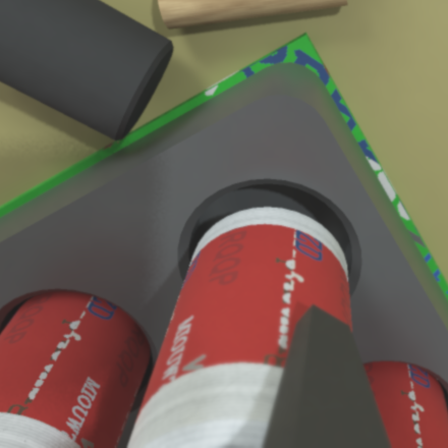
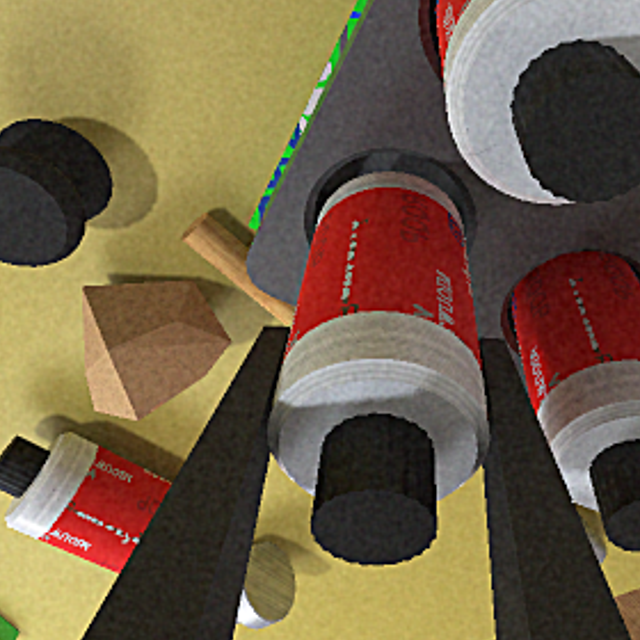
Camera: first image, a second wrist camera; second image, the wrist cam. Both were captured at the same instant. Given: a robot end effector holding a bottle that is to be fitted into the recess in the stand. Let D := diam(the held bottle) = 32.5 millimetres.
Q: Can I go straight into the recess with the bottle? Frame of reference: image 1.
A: Yes. It's lined up and straight, so guide it straight in.
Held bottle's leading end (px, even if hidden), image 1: (270, 271)
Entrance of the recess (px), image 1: (270, 262)
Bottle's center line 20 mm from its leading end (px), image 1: (263, 330)
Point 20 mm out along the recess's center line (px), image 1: (262, 318)
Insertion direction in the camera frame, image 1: [-0.02, -0.44, 0.90]
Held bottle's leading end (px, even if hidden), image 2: (390, 232)
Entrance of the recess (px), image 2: (390, 226)
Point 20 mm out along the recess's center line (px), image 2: (387, 279)
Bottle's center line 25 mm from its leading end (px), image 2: (386, 302)
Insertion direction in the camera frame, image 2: [0.00, -0.53, 0.85]
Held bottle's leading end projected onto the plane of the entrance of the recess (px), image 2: (390, 225)
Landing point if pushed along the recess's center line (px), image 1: (271, 263)
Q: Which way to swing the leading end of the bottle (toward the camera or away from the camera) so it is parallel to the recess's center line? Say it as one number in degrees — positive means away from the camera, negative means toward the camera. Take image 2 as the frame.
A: -1
